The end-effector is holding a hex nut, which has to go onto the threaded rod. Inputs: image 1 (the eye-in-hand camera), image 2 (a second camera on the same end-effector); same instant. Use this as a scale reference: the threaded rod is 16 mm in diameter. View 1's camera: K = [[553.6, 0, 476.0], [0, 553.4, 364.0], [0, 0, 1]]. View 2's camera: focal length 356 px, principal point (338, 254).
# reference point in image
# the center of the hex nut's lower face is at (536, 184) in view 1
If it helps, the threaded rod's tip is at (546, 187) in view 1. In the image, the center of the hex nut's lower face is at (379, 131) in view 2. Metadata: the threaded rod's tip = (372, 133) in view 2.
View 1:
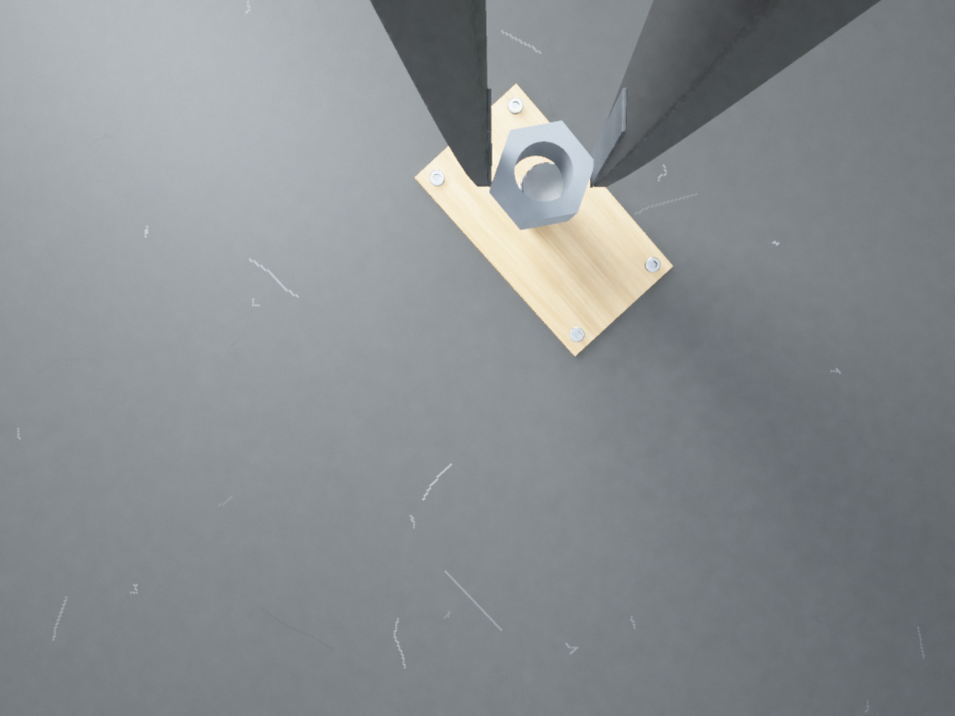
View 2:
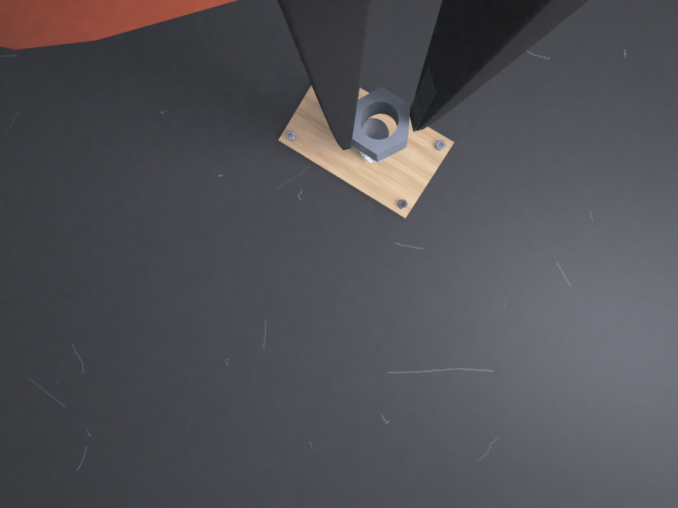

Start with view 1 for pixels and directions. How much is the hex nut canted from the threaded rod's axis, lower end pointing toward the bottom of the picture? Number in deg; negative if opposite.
0
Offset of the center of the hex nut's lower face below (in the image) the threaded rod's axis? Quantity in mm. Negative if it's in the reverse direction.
-0.4
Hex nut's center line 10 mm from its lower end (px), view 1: (541, 175)
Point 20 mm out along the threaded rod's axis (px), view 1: (560, 168)
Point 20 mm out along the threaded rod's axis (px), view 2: (370, 118)
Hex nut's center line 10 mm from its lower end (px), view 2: (379, 123)
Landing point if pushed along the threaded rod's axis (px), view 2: (379, 132)
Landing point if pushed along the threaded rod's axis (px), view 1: (535, 185)
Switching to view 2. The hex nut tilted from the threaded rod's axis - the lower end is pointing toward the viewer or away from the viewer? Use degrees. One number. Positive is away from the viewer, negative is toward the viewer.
0
